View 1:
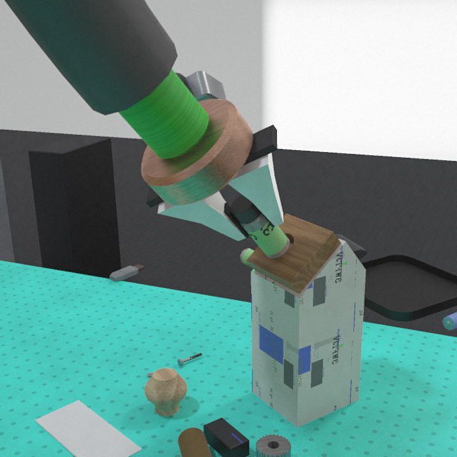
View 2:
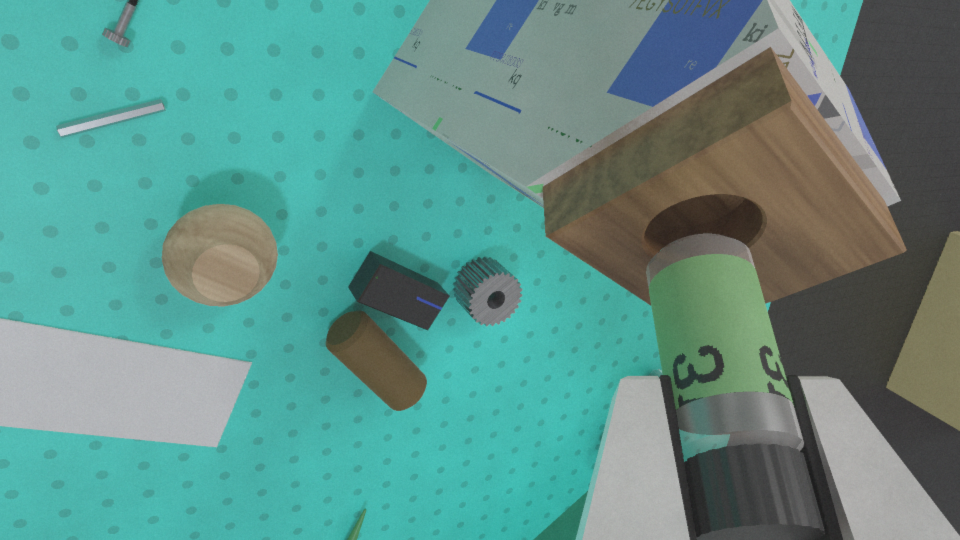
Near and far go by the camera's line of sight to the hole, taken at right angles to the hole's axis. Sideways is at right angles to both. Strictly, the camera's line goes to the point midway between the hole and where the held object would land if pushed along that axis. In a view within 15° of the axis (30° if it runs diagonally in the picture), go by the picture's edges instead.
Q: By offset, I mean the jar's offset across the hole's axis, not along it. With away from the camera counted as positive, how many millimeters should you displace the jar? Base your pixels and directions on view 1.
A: 5.2 mm

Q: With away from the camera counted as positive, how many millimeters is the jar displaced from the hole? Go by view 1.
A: -5.2 mm

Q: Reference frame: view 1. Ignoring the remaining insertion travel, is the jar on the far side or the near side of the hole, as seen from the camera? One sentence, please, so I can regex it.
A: It is on the near side.

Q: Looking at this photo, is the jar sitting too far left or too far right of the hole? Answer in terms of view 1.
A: It's sitting too far left.
